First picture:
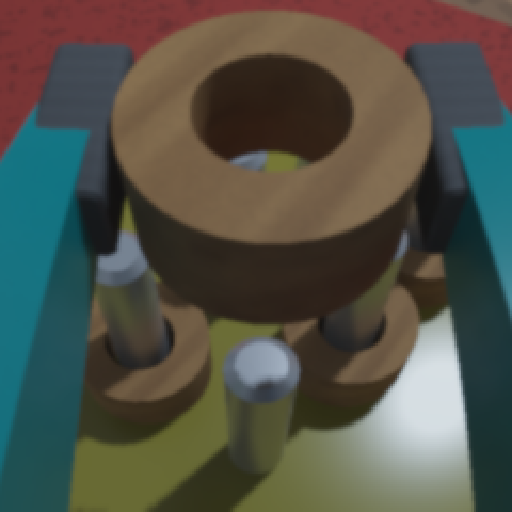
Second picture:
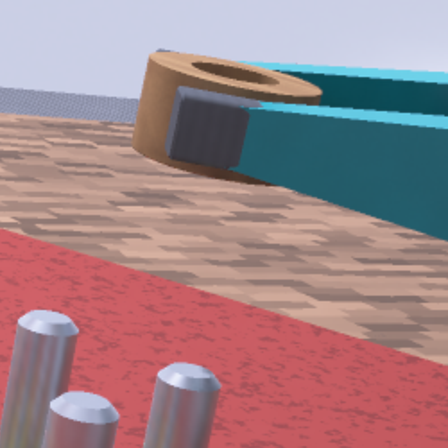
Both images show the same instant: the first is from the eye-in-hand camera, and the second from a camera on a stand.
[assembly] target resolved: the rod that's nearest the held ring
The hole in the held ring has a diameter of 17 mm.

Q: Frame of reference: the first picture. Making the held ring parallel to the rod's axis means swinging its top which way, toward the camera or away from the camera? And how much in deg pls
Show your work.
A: If it were straight, the held ring would be seen about 37° from end-on
It's seen about 36° from end-on
Its top leans 37 - 36 = 1° toward the camera, so its lower end points away from the camera
Final answer: 1° away

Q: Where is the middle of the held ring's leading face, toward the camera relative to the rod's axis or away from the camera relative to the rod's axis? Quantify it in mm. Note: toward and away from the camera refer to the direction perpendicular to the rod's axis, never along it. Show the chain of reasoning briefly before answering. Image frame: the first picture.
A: The first picture: lower end at (269, 204), rod at (261, 365)
The second picture: lower end at (215, 161), rod at (191, 370)
Let g be the gap along the axis, d the offset away from the first picture's camera, and s the offset to the right in the first picture
s ≈ -0.1 mm
In the first picture it looks 19.5 mm out along the axis: 0.39 g + 0.92 d = 19.5
In the second picture it looks 39.8 mm out along the axis: 0.96 g - 0.03 d + 0.29 s = 39.8
Solving: g = 41.6 mm, d = 3.6 mm
Final answer: 3.6 mm away

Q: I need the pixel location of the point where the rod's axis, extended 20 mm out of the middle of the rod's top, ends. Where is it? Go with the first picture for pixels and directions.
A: (264, 312)

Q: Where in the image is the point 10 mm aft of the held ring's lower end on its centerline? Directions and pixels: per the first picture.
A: (270, 151)

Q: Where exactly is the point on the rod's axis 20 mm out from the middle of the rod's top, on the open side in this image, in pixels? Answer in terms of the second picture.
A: (211, 274)

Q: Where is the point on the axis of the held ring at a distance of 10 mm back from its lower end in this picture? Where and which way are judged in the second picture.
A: (227, 110)

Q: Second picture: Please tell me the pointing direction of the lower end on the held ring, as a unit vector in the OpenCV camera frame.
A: [-0.19, 0.92, 0.34]

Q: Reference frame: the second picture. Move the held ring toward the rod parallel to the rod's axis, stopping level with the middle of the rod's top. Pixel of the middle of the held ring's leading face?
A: (174, 367)

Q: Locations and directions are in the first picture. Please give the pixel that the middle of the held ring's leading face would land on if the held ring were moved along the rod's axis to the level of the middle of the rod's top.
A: (262, 347)
